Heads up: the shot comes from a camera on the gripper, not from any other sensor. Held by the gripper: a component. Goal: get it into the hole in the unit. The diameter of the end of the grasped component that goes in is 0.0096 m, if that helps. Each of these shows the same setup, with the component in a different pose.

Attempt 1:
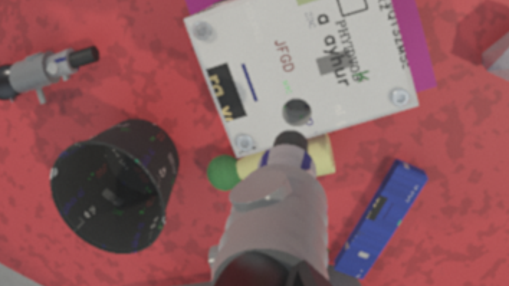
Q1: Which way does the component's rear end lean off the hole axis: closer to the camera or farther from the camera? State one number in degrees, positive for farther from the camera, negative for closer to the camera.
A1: 0
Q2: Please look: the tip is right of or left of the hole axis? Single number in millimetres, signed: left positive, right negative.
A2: 0
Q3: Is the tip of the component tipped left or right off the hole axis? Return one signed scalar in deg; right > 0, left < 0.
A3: 0

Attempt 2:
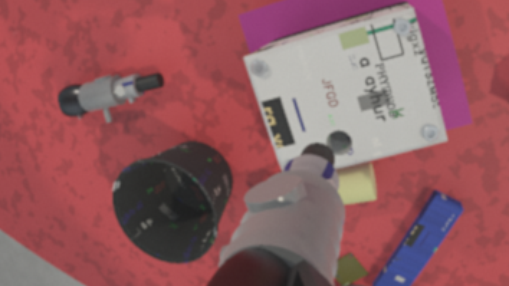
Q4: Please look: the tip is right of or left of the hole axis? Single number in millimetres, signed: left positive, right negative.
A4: +5
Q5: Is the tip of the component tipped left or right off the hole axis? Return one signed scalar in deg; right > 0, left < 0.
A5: -1

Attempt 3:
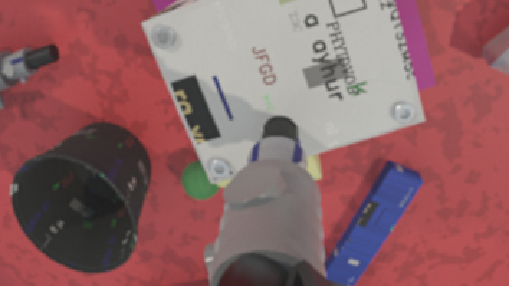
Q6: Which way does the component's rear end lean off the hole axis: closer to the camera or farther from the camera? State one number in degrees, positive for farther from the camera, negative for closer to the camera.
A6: 0
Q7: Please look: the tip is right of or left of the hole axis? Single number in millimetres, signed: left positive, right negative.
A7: 0
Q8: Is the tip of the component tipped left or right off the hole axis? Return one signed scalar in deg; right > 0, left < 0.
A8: 0

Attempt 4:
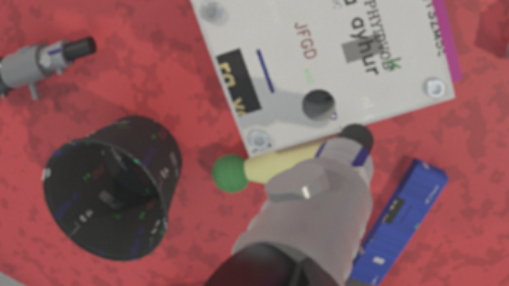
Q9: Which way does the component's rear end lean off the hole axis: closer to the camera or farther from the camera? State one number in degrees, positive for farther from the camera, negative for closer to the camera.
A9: 0
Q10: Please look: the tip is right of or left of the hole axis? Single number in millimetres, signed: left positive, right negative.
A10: -10
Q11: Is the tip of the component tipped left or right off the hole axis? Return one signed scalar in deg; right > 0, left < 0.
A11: +15

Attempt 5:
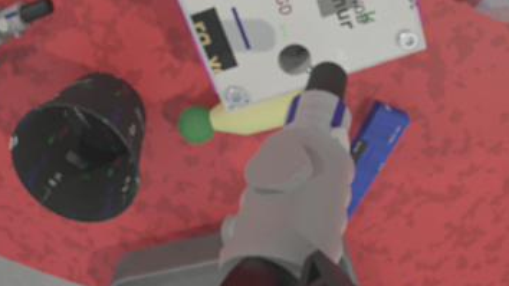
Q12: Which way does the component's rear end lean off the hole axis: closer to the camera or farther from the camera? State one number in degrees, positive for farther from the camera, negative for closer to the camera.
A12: +7
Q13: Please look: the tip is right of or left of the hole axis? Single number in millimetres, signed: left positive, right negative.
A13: -8
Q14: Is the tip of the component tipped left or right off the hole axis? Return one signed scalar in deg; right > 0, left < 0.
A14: +18

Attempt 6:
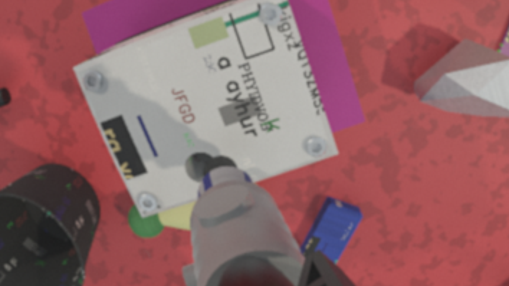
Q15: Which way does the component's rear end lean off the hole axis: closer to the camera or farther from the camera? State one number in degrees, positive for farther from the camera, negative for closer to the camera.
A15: -6
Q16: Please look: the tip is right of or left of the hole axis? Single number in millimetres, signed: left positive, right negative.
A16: -6
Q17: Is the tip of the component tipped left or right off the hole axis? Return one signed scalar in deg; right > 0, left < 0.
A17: -9

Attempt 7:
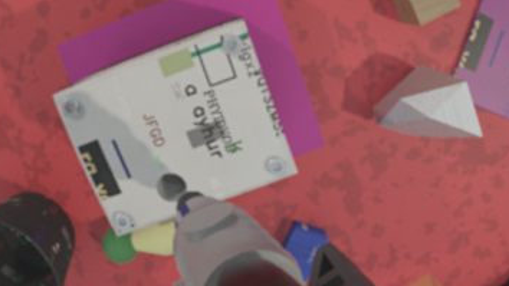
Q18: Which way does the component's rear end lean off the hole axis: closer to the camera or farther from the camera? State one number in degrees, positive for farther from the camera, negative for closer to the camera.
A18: -12
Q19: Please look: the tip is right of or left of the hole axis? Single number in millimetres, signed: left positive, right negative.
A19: -7
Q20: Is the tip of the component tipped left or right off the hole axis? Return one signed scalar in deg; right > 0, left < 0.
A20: -11

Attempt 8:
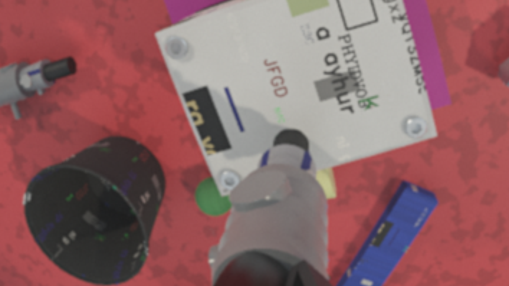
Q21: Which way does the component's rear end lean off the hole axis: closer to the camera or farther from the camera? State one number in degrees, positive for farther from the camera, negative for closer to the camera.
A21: 0
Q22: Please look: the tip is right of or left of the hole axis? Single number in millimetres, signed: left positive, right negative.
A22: 0
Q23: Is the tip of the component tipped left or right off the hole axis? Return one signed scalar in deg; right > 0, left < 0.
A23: 0
